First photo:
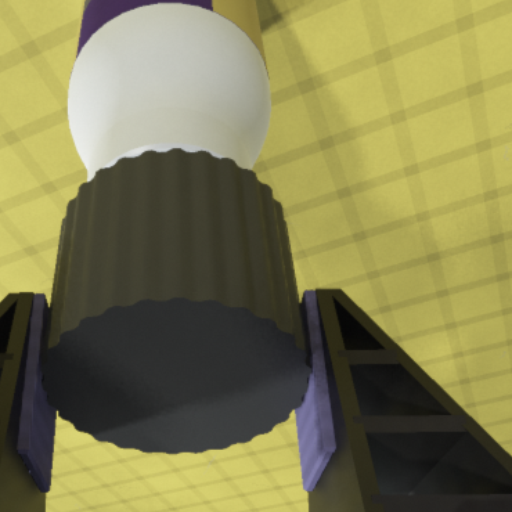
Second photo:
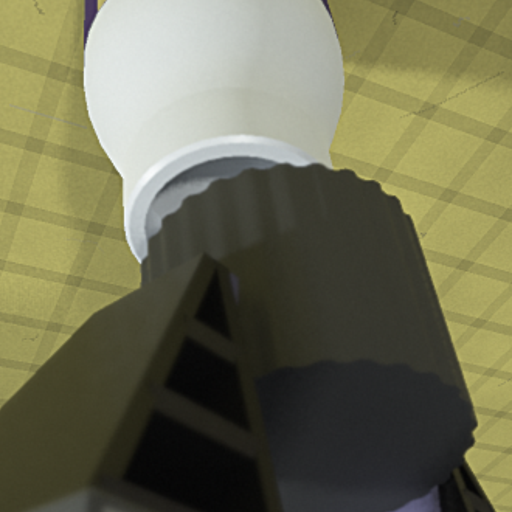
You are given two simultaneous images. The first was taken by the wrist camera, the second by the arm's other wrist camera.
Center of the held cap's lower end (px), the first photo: (173, 241)
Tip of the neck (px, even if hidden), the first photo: (169, 216)
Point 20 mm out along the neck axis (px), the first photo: (170, 305)
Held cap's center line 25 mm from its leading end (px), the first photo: (175, 375)
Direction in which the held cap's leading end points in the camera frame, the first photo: [0.01, -0.76, 0.65]
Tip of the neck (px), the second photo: (234, 227)
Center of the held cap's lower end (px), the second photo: (280, 273)
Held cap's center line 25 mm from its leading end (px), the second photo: (312, 445)
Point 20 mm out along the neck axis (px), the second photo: (250, 343)
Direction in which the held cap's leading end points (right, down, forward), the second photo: [-0.12, -0.79, 0.60]
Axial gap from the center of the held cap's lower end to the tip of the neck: 12 mm
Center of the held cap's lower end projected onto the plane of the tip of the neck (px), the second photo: (268, 206)
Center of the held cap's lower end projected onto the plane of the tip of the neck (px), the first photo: (173, 190)
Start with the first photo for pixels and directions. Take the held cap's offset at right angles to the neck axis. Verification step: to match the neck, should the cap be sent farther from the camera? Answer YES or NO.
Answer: YES
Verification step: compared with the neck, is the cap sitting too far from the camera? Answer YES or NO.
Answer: NO
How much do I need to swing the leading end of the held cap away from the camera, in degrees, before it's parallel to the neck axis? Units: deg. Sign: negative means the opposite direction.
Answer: -0.5
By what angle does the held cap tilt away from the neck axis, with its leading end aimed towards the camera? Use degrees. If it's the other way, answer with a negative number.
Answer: -0.5
